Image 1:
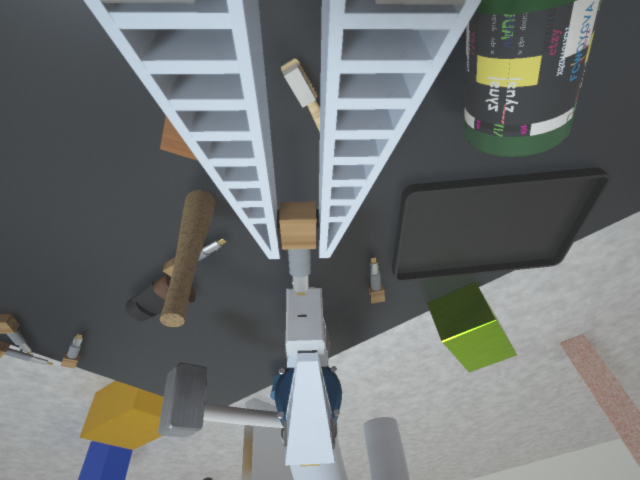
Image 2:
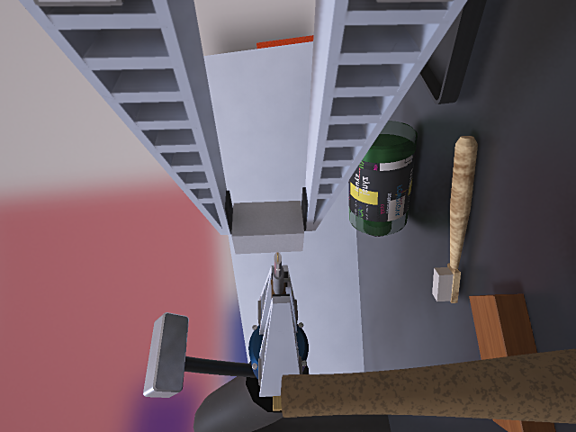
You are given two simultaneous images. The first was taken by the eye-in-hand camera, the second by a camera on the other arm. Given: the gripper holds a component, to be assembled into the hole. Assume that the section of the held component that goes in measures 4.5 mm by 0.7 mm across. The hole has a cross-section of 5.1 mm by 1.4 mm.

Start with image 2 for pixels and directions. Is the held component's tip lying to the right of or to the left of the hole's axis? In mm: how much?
Right, 6 mm
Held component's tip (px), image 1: (301, 294)
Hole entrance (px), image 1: (302, 315)
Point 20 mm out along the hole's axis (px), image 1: (301, 296)
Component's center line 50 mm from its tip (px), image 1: (298, 230)
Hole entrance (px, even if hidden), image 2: (266, 239)
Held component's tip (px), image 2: (277, 252)
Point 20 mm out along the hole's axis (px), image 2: (267, 260)
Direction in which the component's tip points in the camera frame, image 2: [0.01, -0.62, -0.79]
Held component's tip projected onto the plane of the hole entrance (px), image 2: (277, 239)
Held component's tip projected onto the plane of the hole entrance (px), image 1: (301, 306)
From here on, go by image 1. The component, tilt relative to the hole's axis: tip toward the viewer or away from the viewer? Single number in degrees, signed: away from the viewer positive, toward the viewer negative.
0
